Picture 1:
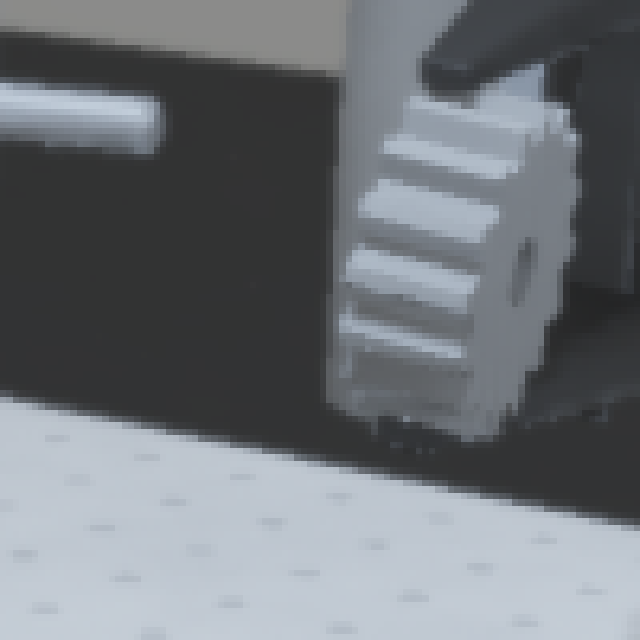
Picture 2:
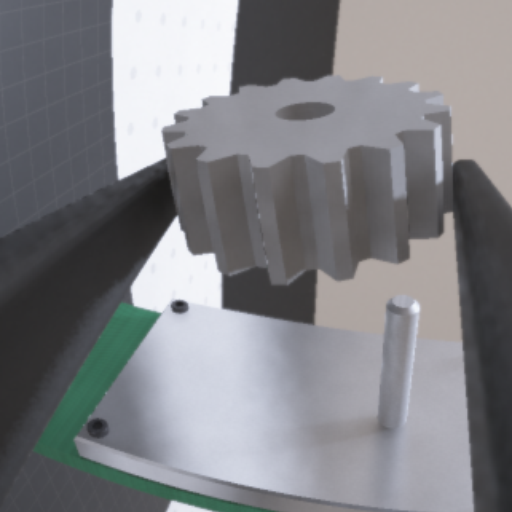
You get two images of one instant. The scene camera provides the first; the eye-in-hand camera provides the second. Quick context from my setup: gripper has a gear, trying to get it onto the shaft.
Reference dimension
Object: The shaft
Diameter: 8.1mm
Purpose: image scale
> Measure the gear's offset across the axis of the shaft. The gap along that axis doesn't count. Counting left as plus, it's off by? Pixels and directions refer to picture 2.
19.6 mm
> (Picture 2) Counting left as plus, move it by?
-19.6 mm
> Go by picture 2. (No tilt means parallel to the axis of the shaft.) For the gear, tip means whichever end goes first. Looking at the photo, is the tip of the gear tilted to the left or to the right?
To the right.
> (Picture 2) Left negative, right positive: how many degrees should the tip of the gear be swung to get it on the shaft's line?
-8°
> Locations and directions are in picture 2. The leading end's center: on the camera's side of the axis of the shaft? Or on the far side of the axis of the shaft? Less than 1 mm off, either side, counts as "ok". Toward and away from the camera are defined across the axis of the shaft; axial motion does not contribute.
camera's side
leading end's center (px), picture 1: [404, 242]
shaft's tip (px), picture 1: [156, 127]
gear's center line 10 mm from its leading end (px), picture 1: [465, 258]
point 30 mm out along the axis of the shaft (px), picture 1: [341, 146]
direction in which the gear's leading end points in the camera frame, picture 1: [-0.93, -0.18, 0.31]
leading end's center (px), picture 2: [316, 208]
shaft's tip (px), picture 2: [403, 301]
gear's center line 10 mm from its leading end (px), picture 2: [310, 159]
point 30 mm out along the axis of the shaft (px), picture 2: [414, 190]
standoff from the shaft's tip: 33.2 mm
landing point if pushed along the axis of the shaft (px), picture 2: [314, 343]
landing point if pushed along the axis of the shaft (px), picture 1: [206, 220]
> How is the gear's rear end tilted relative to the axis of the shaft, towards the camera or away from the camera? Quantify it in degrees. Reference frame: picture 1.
2° away
